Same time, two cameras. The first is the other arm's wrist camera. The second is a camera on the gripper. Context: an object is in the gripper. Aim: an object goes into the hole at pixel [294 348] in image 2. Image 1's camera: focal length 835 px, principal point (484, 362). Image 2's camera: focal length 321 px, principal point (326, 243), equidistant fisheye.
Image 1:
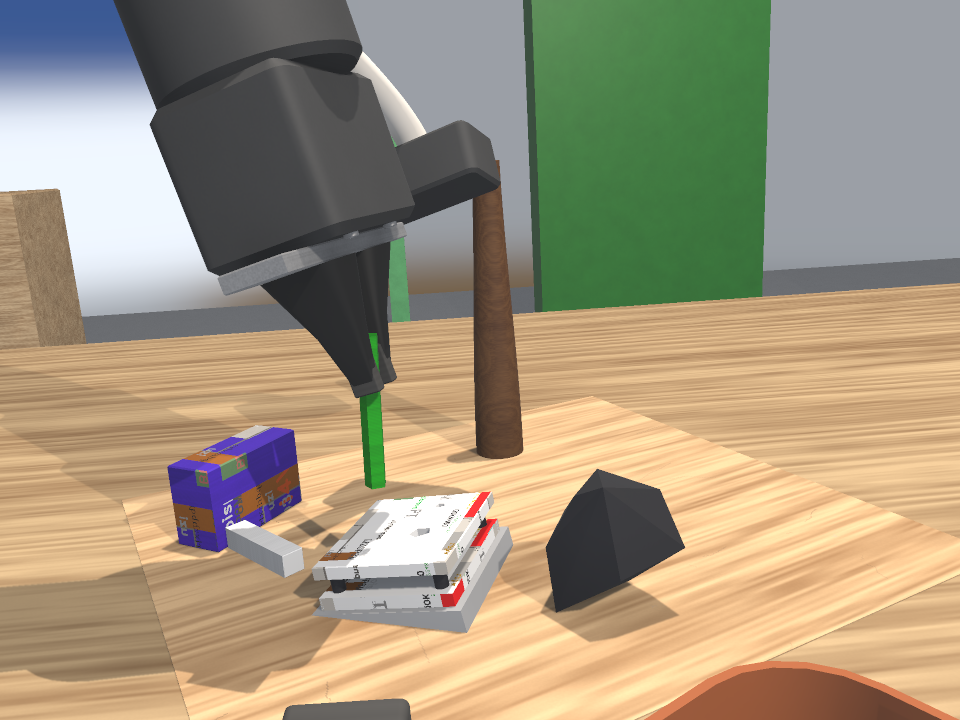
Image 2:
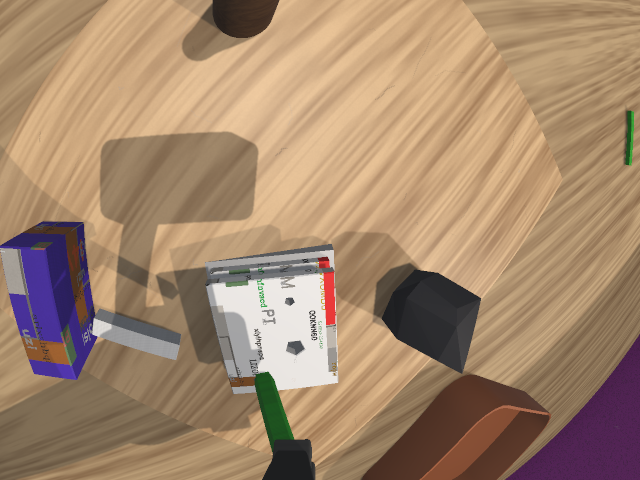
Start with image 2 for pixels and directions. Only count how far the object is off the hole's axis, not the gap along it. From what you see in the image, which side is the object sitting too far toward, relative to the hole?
The left
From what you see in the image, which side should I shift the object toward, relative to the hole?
The right
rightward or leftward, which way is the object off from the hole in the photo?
leftward
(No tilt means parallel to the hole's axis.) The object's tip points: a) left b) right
a
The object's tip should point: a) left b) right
b
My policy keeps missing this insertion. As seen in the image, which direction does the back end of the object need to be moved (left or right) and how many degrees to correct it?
Left, 10 degrees
